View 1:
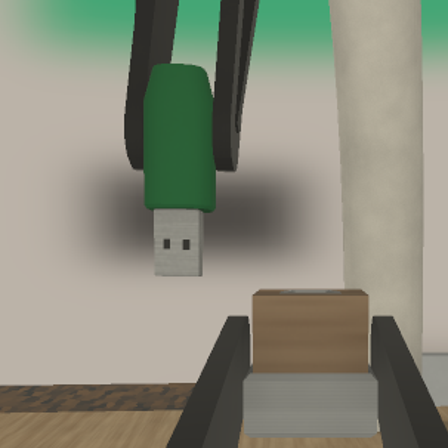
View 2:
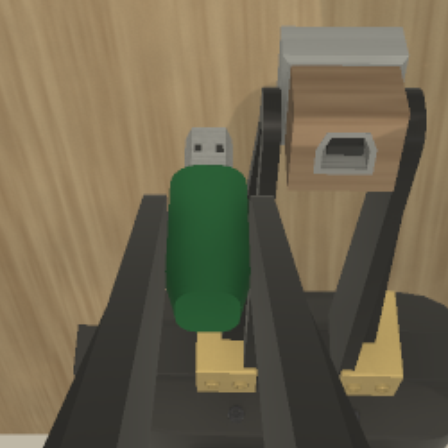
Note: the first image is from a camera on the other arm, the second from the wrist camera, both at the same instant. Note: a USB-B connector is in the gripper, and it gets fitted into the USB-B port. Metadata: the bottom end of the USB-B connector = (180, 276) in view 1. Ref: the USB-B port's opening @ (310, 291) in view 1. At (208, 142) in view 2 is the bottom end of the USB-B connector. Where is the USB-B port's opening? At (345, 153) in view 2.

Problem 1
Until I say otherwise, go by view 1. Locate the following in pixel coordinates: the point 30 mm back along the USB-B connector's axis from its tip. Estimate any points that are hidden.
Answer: (180, 109)

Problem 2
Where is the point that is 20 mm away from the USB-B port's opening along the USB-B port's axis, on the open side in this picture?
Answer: (310, 177)

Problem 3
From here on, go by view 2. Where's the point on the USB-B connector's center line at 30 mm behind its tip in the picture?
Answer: (207, 276)

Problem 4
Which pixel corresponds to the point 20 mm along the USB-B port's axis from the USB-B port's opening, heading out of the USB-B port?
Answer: (356, 239)

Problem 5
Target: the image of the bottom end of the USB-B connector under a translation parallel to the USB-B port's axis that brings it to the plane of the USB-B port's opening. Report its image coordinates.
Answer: (209, 132)

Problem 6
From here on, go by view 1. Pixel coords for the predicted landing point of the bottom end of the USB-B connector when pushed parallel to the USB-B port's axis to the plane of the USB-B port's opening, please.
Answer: (180, 290)

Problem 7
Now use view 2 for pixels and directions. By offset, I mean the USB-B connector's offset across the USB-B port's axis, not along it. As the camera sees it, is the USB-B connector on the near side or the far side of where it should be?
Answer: the near side

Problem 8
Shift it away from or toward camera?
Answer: Away

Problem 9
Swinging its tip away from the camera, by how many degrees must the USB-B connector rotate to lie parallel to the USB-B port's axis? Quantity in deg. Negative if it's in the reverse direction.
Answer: -1.6
